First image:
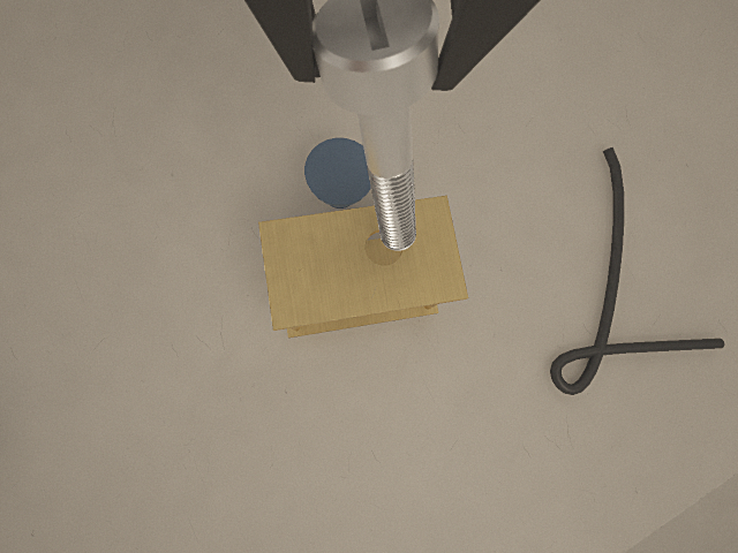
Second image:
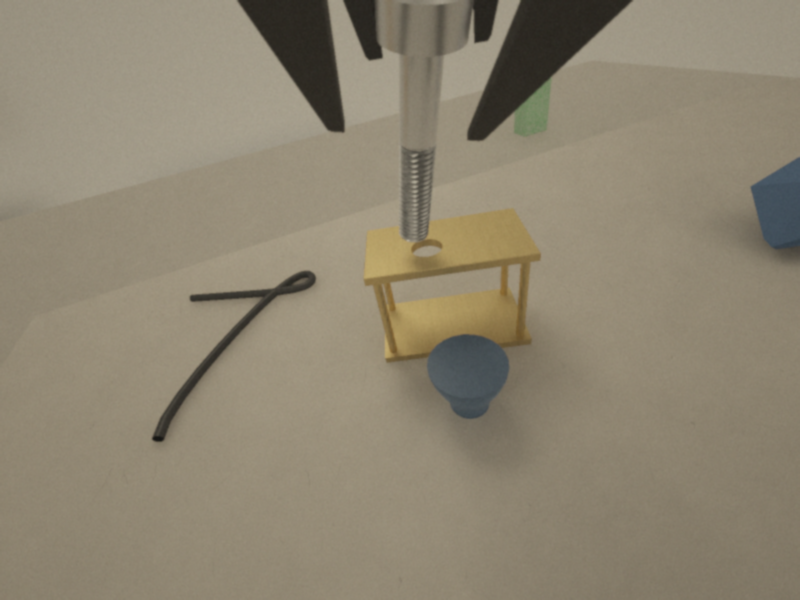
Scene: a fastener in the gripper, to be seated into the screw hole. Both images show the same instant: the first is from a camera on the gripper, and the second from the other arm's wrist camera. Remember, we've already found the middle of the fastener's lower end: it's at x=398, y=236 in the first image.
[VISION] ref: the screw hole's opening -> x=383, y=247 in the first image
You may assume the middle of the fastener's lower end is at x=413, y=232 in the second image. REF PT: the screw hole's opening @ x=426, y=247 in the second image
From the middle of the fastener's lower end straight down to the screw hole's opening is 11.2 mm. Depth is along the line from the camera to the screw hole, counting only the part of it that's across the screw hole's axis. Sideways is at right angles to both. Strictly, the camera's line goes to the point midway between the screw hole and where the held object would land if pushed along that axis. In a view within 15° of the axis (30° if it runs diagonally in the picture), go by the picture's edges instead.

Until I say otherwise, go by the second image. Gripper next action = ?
Swing the fastener's top 8° left and 15° away from the camera, pivoting on its lower end. Shift the fastener 5.7 mm right and 1.3 mm away from the camera. Then slide it straight in.
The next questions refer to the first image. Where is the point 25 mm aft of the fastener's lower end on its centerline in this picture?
x=394, y=204
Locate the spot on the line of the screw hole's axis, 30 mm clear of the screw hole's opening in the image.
x=391, y=228
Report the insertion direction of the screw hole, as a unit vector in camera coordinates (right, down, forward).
[-0.06, 0.17, 0.98]
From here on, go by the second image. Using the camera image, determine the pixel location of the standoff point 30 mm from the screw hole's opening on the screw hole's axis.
x=420, y=196
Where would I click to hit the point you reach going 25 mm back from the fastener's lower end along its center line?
x=415, y=194
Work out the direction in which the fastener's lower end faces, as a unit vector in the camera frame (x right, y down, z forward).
[0.00, 0.58, 0.81]
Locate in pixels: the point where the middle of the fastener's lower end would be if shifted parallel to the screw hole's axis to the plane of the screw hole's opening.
x=416, y=250
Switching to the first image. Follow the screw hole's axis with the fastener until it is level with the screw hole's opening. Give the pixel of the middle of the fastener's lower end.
x=395, y=242
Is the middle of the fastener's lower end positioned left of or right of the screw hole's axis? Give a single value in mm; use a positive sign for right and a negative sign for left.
+4.0
